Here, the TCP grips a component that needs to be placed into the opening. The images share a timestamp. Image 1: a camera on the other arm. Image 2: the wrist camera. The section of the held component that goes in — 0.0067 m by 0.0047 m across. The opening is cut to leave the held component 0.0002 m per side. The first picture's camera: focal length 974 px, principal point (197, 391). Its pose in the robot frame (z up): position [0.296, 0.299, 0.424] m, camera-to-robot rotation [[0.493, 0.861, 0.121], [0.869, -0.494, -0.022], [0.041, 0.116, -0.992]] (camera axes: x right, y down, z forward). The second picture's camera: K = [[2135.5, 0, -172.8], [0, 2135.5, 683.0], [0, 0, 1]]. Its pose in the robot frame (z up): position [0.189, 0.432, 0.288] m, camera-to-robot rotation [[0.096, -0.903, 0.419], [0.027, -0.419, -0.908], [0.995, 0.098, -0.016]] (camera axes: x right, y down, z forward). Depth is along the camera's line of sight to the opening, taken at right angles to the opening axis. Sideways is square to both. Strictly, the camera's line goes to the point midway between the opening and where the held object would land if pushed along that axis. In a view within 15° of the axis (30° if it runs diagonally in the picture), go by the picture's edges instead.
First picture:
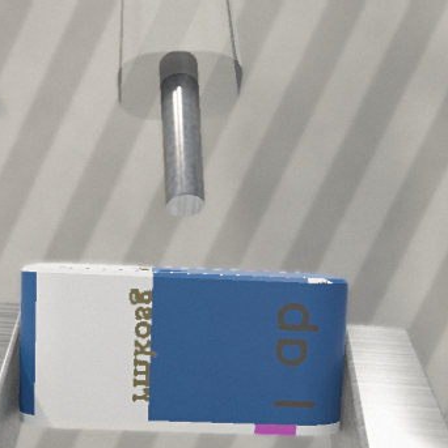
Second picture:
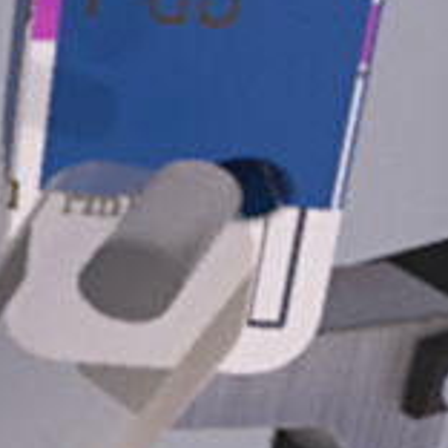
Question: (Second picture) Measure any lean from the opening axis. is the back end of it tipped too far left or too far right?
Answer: left
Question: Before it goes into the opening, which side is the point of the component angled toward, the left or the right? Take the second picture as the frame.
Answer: It's angled toward the right.
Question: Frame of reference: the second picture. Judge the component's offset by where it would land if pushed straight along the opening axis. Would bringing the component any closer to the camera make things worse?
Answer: Yes
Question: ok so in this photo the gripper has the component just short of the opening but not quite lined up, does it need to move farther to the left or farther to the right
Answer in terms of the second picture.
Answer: farther to the right
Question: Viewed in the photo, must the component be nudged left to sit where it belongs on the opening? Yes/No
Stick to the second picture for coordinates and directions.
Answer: No
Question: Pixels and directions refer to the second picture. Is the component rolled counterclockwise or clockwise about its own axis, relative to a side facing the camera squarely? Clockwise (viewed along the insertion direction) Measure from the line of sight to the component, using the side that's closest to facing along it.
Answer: Counterclockwise
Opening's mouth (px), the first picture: (162, 270)
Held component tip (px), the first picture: (185, 206)
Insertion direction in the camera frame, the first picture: [-0.04, 0.99, 0.15]
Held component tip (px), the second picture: (198, 189)
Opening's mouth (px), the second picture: (244, 191)
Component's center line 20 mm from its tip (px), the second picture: (116, 300)
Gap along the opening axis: 7.4 mm
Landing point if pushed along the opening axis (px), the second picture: (187, 155)
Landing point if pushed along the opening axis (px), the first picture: (182, 270)
